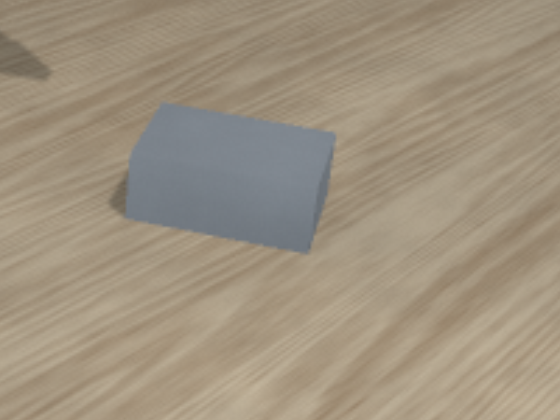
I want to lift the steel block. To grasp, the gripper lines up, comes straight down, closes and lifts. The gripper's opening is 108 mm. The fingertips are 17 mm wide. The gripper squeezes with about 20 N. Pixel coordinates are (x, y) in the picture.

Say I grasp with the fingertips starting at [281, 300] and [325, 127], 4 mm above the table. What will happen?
It's held firmly, and lifts cleanly.
